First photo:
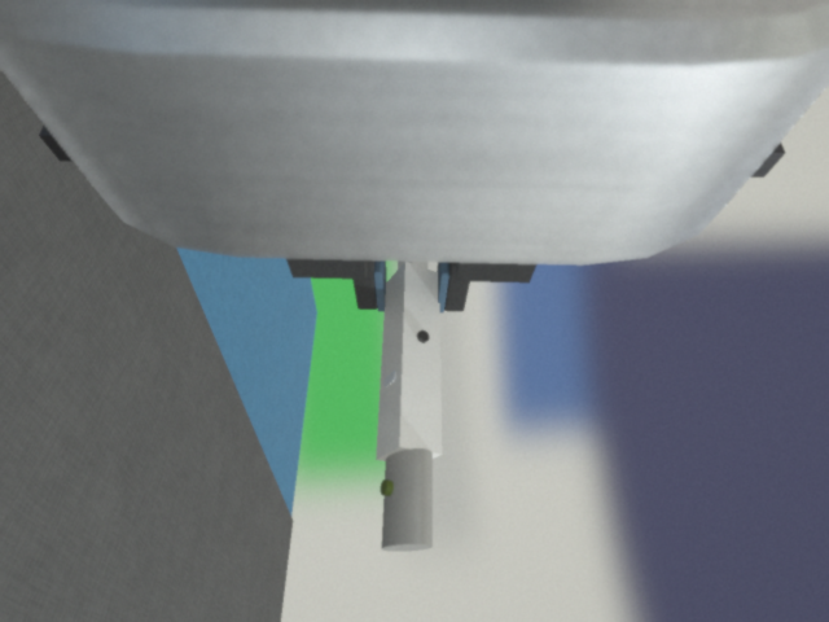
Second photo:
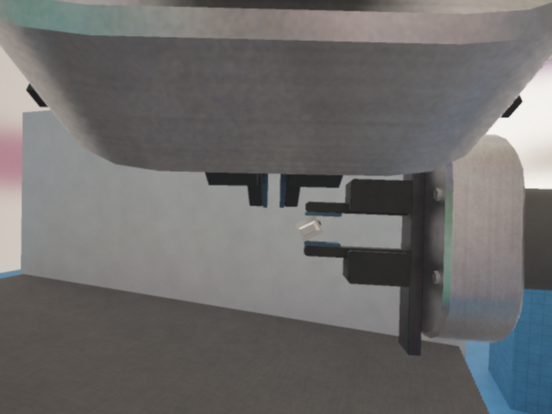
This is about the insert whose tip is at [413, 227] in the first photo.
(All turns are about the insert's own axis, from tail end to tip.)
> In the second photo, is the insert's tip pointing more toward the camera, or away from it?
toward
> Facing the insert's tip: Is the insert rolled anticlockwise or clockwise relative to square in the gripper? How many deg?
anticlockwise, 28.0°
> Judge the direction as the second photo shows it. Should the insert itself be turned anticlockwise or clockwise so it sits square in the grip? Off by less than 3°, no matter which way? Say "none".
clockwise
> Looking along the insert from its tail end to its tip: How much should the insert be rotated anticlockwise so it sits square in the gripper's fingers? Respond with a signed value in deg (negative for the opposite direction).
28.0
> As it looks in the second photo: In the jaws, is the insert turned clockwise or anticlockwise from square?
anticlockwise
